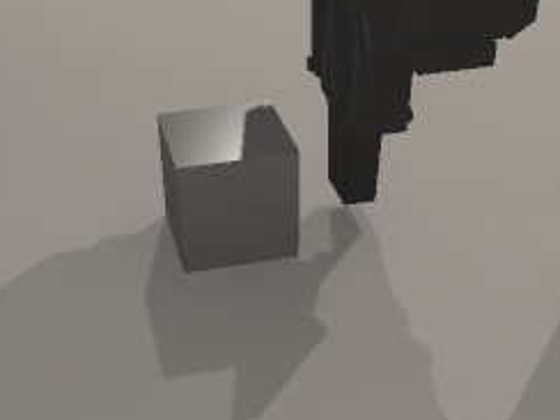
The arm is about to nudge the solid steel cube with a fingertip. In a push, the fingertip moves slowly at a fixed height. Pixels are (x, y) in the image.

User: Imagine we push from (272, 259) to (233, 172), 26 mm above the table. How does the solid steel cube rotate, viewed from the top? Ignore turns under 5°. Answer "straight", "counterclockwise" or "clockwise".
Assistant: straight
